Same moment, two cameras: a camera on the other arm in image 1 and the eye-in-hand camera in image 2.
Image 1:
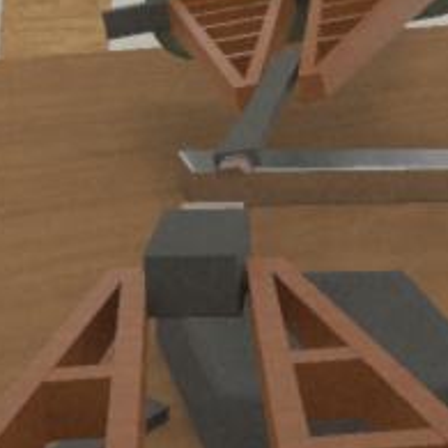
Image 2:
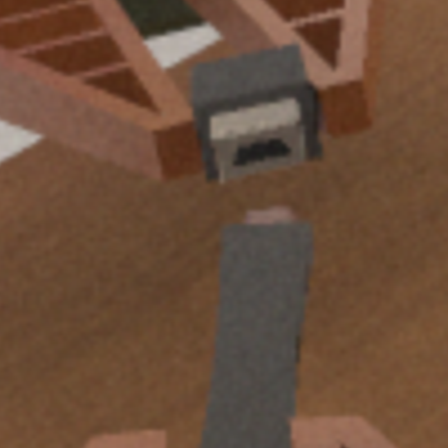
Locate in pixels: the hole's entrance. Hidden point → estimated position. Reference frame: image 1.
(214, 218)
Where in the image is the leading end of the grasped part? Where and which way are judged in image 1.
(229, 172)
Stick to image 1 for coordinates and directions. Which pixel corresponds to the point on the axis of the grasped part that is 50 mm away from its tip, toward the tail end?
(273, 90)
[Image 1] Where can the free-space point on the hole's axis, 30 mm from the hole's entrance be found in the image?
(235, 154)
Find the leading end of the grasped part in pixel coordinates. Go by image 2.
(269, 218)
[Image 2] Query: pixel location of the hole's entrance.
(260, 151)
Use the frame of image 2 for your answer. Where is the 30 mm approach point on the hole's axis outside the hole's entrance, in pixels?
(273, 249)
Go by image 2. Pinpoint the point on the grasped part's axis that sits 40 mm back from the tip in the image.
(253, 391)
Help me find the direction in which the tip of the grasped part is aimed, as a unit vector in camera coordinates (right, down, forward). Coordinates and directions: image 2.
[0.01, -0.06, 1.00]
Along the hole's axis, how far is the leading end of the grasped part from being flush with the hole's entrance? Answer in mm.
21.0 mm
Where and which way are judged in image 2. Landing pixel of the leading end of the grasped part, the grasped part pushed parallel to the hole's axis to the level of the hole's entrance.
(260, 152)
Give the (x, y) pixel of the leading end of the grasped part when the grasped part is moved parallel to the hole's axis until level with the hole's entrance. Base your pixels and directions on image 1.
(214, 218)
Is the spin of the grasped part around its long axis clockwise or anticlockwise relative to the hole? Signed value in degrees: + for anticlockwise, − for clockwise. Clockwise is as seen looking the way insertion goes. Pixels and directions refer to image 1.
-8
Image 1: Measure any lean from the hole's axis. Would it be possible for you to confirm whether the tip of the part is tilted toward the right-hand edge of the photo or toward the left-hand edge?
It is tilted toward the left-hand edge.
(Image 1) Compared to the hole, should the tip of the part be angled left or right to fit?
Right.
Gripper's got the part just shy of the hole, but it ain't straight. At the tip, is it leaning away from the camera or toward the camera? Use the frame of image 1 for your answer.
Away
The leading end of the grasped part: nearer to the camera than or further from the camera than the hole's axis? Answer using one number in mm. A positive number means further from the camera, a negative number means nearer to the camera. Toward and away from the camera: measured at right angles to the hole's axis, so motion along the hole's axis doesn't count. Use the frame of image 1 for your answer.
0.1
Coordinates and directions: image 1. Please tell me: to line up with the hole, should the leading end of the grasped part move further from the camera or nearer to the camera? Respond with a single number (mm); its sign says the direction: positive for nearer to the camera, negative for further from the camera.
0.1
